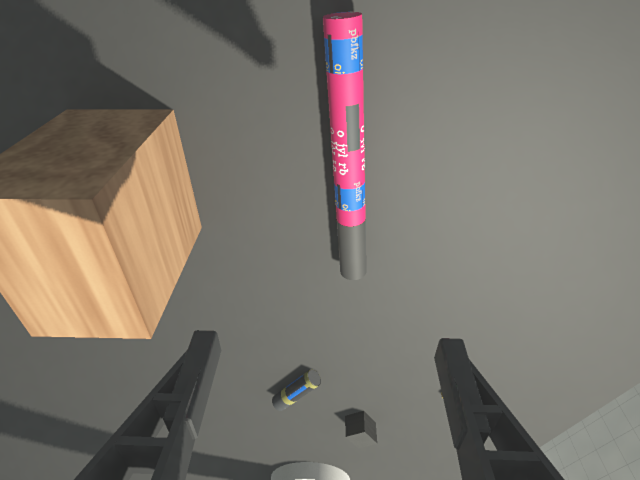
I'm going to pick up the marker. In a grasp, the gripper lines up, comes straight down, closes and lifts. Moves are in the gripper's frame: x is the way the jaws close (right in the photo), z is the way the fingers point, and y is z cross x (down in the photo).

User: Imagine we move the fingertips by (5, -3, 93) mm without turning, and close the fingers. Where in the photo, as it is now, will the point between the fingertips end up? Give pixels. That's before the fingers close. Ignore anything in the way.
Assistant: (340, 183)

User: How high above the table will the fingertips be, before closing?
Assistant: 23 mm

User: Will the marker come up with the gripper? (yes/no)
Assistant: no

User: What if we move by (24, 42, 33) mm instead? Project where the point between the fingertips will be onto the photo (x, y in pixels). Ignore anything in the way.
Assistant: (383, 346)

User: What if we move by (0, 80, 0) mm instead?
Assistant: (324, 462)

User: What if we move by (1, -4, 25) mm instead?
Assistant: (333, 278)

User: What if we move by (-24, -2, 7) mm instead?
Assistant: (250, 318)
